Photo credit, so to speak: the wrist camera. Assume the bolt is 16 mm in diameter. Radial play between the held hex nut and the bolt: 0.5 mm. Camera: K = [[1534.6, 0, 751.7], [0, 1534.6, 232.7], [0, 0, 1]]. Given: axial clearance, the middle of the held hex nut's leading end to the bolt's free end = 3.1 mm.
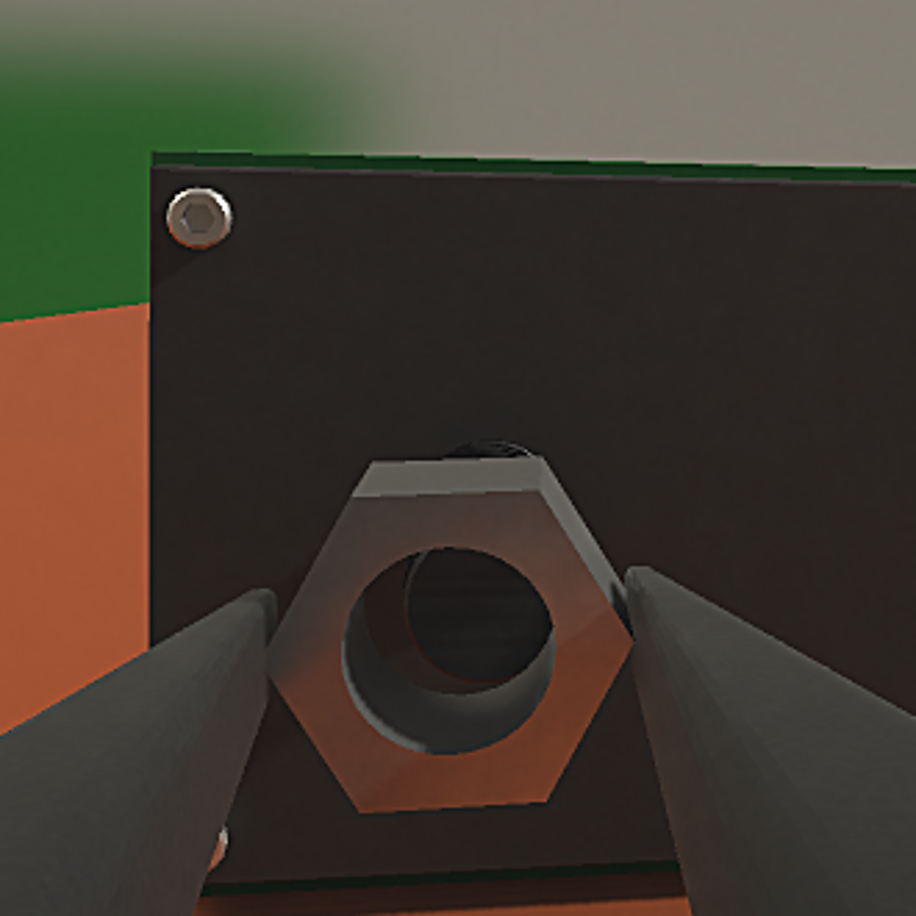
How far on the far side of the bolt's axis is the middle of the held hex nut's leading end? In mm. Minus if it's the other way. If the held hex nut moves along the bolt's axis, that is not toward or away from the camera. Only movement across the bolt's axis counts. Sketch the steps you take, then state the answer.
Leading end at (461, 601), bolt at (488, 602)
Gap along the axis ≈ 3.1 mm
Pushed straight on, it lands at (462, 591)
Its miss has a component of 11.7 px toward the camera
Scale that way ≈ 10.81 px/mm
Offset = 11.7 / 10.81 = 1.1 mm
So: -1.1
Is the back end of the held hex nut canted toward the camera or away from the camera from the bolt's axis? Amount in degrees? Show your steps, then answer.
If it were straight, the held hex nut would be seen about 17° from end-on
It's seen about 17° from end-on
Its back end leans 17 - 17 = 0°
So: 0°
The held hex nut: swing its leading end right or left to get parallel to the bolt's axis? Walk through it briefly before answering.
Leading end at (461, 601)
10 mm back along its center line: (453, 637)
If it were straight, that would be at (459, 637)
The difference has a component of 6.5 px left
At about 12.33 px/mm, that's 6.5 / 12.33 = 0.5 mm
Its back end leans asin(0.5 / 10) = 3° that way, so its leading end points right
So: left
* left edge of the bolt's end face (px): (407, 603)
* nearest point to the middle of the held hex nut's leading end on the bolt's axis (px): (488, 613)
